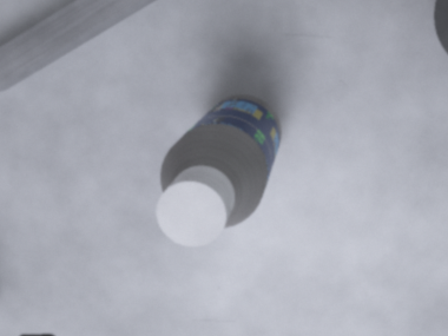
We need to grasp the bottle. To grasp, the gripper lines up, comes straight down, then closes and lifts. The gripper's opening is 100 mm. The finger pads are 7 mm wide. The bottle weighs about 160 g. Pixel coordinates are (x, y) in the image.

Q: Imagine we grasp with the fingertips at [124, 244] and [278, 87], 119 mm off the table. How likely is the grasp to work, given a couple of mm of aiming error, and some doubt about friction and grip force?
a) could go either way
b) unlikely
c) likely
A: a
